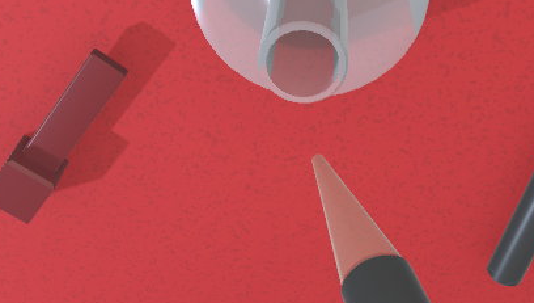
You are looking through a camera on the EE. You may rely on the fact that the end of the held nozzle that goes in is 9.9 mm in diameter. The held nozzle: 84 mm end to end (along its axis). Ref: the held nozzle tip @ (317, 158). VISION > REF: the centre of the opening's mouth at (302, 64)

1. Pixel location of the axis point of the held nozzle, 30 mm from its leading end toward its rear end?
(377, 283)
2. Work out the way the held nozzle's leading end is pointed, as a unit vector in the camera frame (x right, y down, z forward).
[-0.29, -0.61, 0.74]
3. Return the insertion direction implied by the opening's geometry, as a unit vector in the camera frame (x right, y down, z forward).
[0.02, -0.58, 0.82]
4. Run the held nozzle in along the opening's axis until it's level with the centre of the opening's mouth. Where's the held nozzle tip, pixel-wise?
(318, 137)
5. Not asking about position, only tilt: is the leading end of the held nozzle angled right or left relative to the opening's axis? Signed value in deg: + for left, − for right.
18
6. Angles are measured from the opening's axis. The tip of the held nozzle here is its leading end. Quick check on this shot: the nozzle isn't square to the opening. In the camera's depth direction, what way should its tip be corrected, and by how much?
Away from the camera, 3°
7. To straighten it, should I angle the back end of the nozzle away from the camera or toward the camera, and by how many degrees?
Toward the camera, 3 degrees
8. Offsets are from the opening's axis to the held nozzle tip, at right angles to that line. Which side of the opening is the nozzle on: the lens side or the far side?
the far side
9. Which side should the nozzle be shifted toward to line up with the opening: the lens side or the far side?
the lens side
